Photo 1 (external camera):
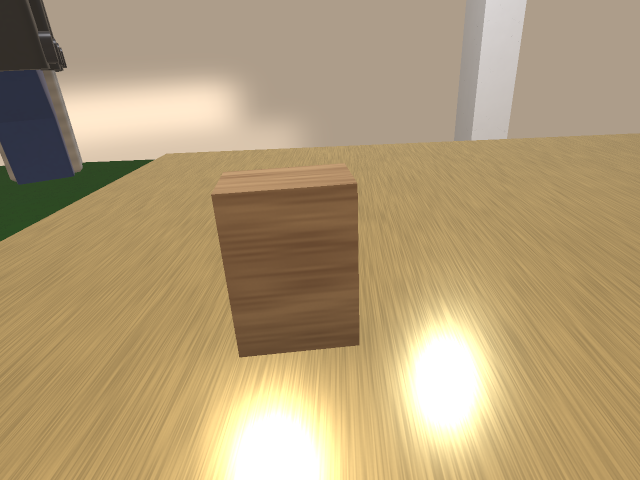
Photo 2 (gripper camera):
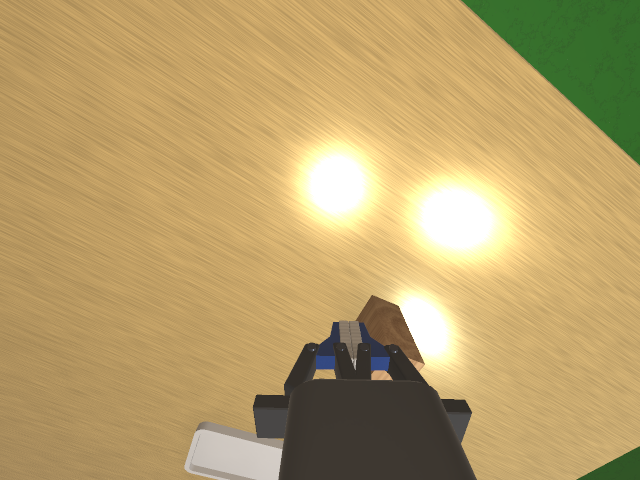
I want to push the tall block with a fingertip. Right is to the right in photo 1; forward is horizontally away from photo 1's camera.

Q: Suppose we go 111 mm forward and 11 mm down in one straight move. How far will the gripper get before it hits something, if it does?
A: All the way
